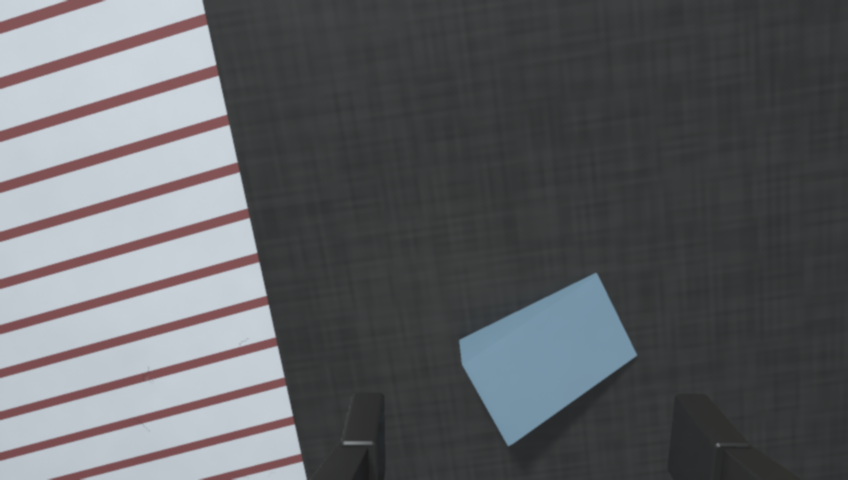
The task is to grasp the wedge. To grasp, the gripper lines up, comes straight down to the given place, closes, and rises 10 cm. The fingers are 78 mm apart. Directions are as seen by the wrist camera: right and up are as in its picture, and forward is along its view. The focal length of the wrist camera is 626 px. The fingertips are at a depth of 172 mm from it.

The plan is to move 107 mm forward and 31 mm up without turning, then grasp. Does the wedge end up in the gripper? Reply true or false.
false

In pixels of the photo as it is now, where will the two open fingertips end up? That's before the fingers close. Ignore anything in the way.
[399, 288] and [575, 289]

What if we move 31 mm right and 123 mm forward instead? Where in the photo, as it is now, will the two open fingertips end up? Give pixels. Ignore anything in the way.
[467, 351] and [633, 352]

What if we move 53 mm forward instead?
[394, 386] and [612, 387]

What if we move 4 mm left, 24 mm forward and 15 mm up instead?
[377, 361] and [627, 362]

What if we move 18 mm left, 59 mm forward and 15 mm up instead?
[346, 342] and [558, 342]
